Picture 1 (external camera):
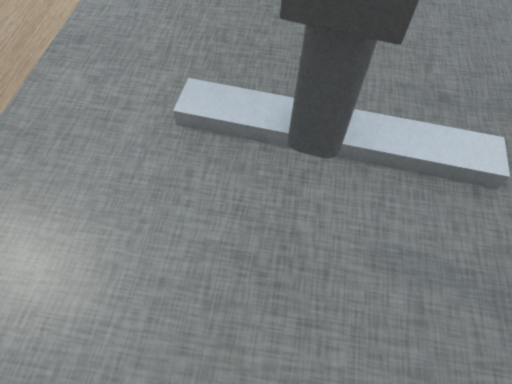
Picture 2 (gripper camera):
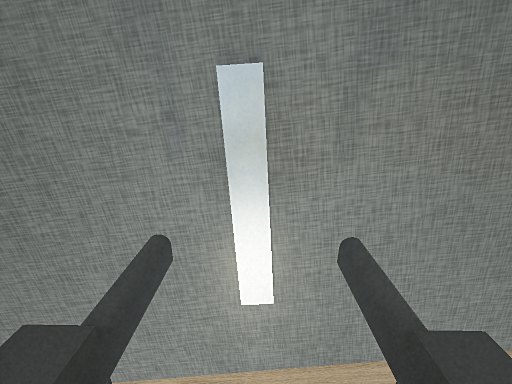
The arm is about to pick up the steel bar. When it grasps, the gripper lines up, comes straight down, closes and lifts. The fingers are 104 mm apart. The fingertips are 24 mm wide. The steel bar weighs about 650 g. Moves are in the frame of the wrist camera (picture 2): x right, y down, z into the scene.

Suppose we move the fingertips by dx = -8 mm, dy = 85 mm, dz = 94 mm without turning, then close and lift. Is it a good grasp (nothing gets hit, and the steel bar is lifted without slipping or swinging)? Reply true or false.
false
